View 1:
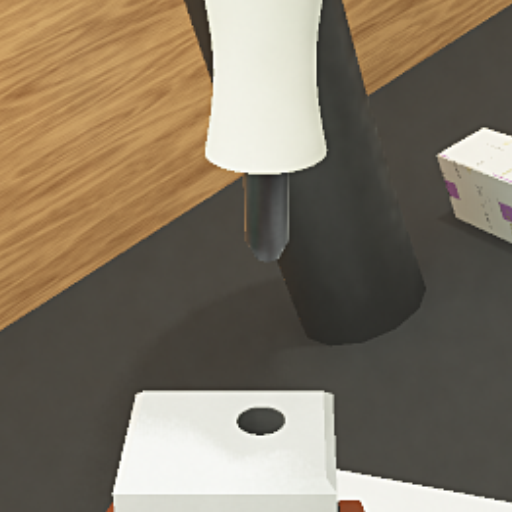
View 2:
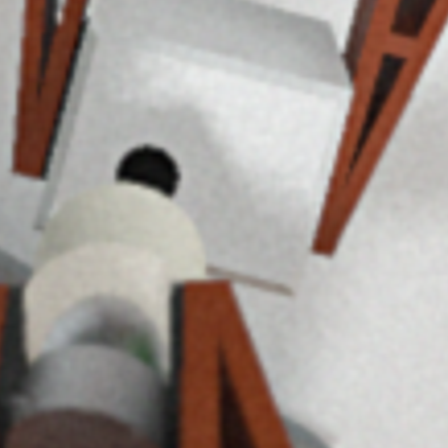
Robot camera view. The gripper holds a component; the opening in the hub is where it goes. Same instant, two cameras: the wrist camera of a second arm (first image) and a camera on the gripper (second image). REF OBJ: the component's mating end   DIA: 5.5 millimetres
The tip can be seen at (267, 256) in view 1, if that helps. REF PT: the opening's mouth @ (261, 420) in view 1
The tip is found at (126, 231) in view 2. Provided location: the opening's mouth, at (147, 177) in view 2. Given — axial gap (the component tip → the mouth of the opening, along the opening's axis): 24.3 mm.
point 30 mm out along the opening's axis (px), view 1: (257, 215)
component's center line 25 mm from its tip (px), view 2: (113, 302)
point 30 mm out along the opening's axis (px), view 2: (137, 247)
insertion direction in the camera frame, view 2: [0.00, -0.02, 1.00]
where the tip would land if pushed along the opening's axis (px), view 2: (135, 176)
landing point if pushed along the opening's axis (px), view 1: (269, 419)
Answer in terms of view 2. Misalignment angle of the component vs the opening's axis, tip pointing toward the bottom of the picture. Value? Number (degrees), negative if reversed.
0.0
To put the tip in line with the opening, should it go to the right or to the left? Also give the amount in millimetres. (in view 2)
1 mm right
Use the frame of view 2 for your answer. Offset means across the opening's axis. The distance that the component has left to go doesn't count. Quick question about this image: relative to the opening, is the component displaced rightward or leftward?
It's displaced leftward.
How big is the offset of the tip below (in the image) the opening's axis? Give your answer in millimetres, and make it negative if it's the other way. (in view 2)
0
